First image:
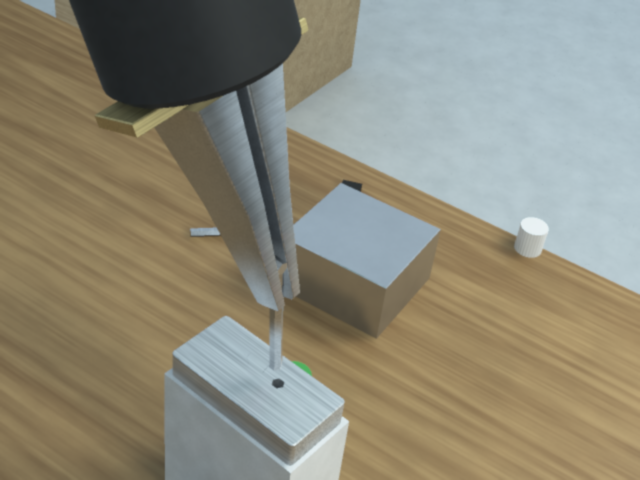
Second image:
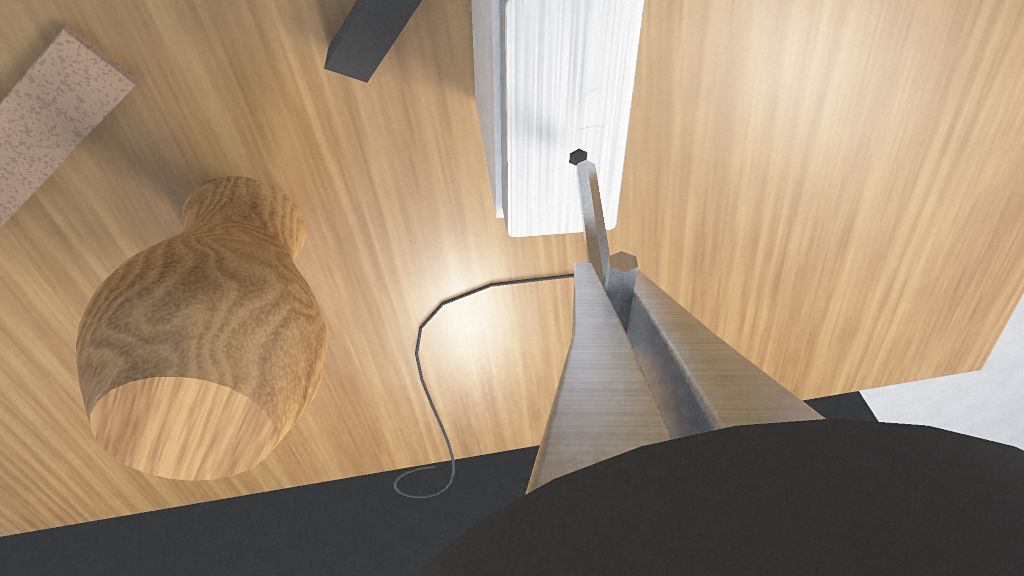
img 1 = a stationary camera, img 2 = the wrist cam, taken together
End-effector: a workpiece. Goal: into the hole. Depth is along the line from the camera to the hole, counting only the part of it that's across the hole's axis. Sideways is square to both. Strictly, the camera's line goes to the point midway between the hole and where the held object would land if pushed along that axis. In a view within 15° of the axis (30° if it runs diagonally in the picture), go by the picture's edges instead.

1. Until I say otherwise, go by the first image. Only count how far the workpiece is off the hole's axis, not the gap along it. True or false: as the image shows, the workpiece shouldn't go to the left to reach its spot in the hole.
True
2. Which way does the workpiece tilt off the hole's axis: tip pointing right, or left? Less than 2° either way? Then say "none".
right
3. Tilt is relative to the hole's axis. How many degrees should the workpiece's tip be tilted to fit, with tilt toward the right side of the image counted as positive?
-3°
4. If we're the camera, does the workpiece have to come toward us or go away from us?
toward us
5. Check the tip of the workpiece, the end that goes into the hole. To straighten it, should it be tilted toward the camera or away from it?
Toward the camera
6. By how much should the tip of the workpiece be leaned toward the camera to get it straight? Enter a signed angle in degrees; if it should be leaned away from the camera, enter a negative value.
7°
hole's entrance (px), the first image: (277, 383)
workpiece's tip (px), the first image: (275, 366)
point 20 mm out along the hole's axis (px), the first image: (280, 355)
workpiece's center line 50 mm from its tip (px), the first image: (276, 301)
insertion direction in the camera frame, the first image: [-0.10, 0.76, 0.64]
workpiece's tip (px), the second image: (585, 167)
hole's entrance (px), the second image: (578, 157)
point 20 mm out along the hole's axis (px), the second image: (590, 191)
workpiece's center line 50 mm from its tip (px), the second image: (600, 274)
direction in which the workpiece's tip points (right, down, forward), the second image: [0.00, -0.69, 0.73]
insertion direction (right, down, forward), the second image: [-0.12, -0.66, 0.74]
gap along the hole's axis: 10.6 mm
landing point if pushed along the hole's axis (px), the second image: (578, 150)
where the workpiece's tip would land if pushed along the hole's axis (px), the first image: (274, 380)
